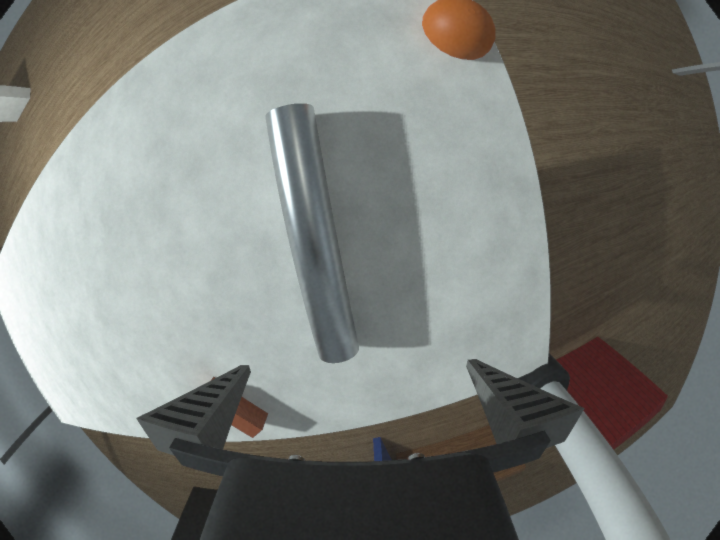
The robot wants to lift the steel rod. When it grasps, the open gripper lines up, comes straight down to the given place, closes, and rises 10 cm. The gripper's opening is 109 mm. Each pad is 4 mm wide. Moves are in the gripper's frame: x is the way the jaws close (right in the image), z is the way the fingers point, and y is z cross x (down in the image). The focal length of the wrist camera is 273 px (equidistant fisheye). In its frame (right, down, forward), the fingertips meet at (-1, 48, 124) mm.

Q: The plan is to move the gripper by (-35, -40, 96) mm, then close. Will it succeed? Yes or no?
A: No
